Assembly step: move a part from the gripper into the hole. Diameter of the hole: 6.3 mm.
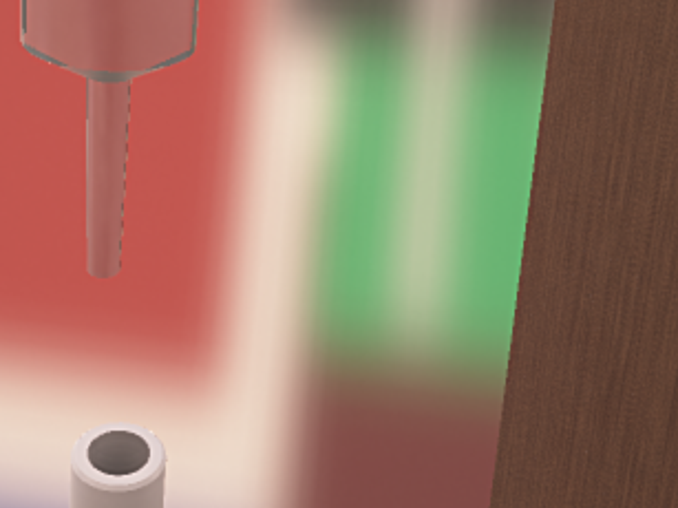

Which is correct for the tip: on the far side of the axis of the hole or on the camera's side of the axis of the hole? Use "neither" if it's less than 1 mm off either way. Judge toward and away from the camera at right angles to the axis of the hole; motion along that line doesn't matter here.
far side
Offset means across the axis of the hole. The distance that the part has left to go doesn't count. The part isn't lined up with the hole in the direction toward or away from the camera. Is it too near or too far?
Too far
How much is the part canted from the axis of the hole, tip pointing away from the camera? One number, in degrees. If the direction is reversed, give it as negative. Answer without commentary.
0.4
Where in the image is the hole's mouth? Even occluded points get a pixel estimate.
(118, 452)
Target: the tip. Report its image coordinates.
(103, 269)
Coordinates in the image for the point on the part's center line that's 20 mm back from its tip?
(108, 70)
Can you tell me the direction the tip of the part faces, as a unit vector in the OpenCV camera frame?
[-0.06, 0.92, 0.39]
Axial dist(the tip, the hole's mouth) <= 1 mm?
no
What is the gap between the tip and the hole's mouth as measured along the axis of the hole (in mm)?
19.5 mm
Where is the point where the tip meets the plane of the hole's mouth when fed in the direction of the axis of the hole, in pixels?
(98, 432)
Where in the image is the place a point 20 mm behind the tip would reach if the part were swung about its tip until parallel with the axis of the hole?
(108, 70)
